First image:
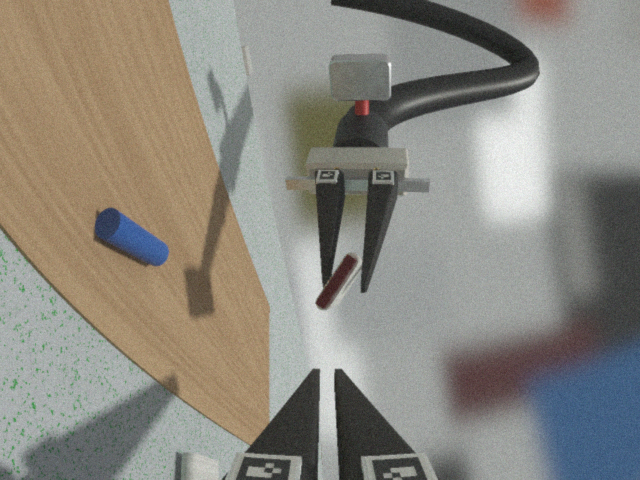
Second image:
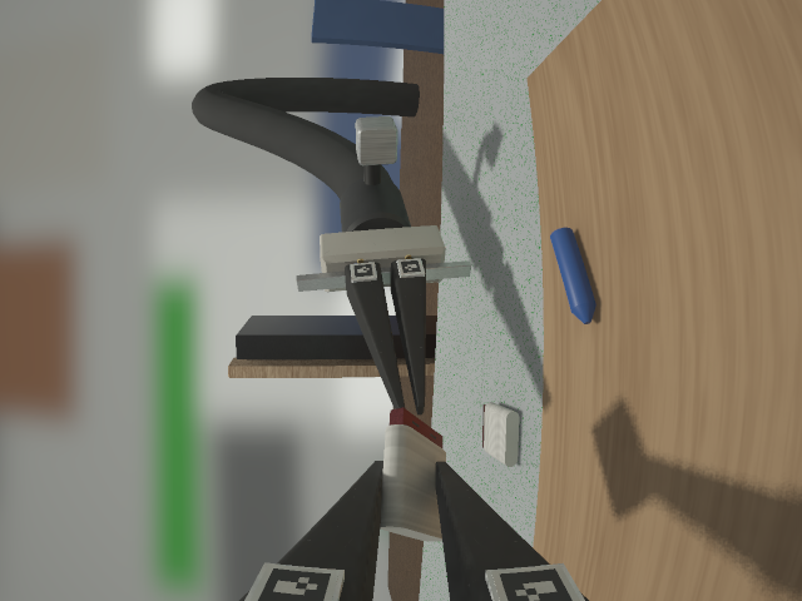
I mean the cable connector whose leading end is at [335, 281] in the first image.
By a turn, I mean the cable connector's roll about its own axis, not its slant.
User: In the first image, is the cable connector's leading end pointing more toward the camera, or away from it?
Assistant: toward

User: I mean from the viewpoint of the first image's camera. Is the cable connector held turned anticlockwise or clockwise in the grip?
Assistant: clockwise

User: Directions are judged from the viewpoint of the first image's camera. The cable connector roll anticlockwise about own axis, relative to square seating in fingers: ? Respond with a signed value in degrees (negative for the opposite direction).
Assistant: -31

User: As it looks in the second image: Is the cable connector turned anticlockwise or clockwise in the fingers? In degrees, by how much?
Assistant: 31° anticlockwise

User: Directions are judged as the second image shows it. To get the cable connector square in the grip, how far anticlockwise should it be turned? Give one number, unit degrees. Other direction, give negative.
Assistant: -31
